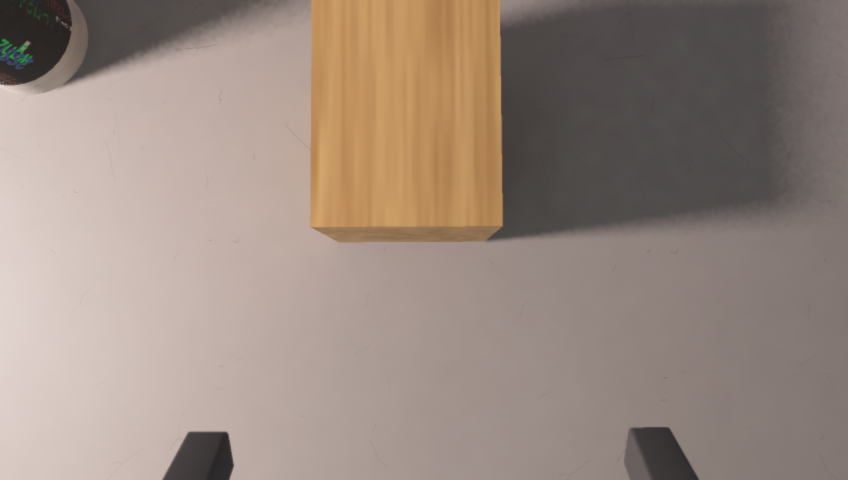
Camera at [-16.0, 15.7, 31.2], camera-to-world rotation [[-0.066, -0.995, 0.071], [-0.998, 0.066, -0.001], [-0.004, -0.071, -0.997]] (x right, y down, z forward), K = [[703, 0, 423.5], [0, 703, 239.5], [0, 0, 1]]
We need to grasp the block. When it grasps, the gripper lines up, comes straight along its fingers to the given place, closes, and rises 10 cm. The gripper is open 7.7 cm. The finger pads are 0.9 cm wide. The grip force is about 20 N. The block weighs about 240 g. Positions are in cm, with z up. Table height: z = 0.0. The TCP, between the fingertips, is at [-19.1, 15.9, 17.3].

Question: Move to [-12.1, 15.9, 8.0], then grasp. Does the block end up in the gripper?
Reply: No

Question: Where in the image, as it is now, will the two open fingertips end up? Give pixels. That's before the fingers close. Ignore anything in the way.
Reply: [297, 175] and [528, 173]

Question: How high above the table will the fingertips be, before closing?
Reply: 8.0 cm

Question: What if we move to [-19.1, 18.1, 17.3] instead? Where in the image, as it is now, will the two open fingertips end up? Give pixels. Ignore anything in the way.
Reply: [115, 457] and [509, 454]

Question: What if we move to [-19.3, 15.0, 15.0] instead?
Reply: [298, 436] and [637, 433]

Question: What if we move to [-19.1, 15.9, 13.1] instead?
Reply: [276, 412] and [579, 409]

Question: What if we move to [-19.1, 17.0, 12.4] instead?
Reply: [238, 411] and [530, 408]
